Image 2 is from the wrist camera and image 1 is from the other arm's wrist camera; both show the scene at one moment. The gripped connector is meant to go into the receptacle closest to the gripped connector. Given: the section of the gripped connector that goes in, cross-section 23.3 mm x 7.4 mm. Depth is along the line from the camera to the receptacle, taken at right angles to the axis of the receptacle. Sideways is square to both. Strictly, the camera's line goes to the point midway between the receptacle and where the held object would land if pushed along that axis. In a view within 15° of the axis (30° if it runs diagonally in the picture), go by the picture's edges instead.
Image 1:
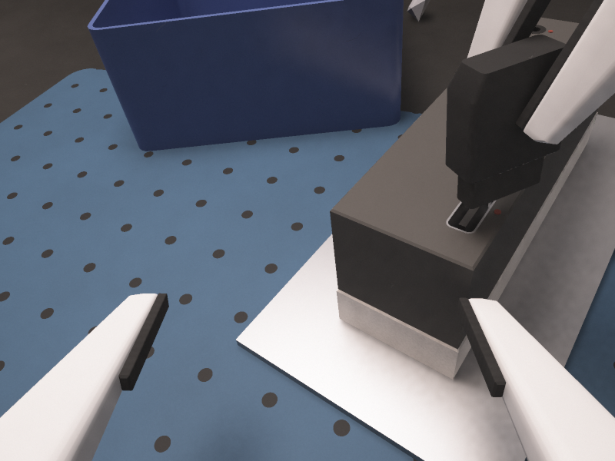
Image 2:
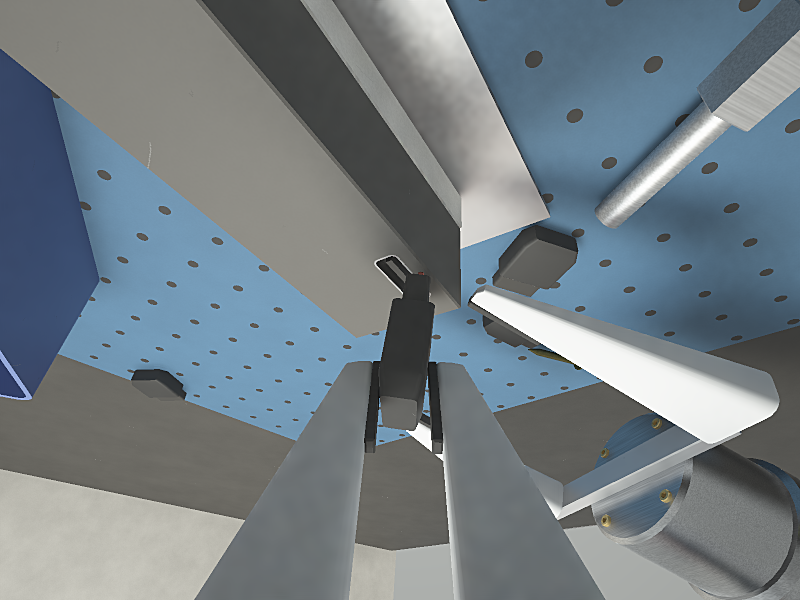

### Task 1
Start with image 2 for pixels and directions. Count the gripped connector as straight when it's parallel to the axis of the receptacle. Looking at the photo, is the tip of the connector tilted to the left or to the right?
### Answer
To the right.
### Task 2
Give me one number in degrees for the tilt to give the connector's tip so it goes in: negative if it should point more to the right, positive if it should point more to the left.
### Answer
+4.7°
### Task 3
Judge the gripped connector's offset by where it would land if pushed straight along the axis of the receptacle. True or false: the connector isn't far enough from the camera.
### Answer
True
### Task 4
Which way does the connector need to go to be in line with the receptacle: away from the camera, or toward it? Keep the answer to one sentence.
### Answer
It needs to go away from the camera.
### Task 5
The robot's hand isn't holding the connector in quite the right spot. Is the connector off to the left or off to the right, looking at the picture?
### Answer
It's off to the right.
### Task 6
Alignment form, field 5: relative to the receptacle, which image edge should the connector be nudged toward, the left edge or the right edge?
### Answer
Left edge
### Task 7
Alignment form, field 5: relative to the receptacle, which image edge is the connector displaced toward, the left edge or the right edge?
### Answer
Right edge
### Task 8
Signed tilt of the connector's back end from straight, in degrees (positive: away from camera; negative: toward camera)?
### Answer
+1.6°
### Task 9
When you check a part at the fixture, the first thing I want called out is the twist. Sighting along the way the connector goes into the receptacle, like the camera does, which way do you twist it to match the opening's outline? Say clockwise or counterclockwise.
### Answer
counterclockwise
